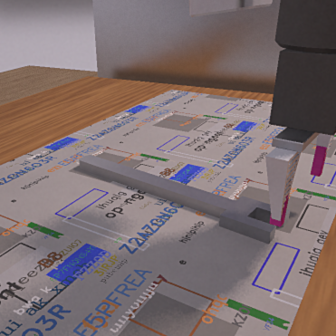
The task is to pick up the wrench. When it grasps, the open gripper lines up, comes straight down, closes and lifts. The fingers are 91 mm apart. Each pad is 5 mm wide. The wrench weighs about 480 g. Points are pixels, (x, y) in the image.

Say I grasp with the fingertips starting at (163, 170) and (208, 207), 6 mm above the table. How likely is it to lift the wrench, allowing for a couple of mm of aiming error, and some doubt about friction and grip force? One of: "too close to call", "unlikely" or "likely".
unlikely
